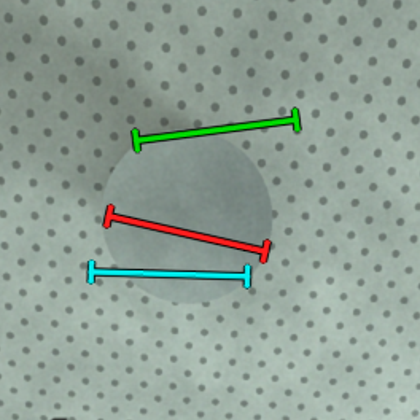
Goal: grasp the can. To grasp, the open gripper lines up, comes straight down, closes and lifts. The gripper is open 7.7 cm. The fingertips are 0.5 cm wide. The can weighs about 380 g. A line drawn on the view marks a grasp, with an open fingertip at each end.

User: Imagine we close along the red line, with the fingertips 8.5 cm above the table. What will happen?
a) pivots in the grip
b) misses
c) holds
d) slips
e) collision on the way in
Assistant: c
